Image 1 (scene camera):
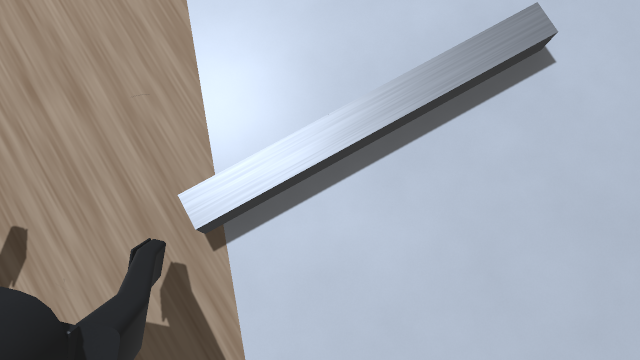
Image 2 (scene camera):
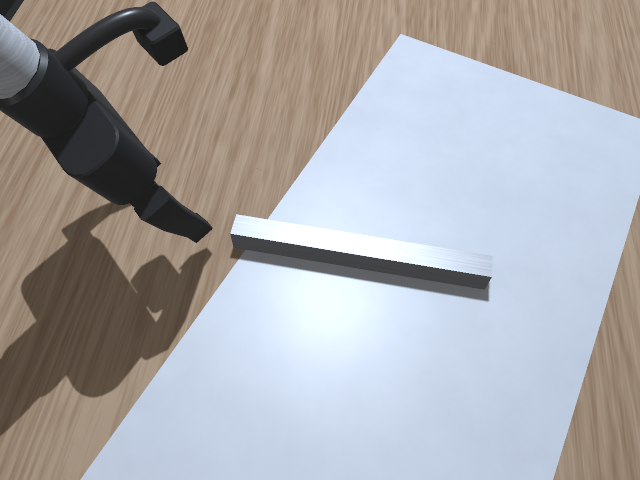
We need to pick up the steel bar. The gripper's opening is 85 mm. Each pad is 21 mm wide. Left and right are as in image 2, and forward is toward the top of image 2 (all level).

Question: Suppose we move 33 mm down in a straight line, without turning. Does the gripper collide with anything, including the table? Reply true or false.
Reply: true
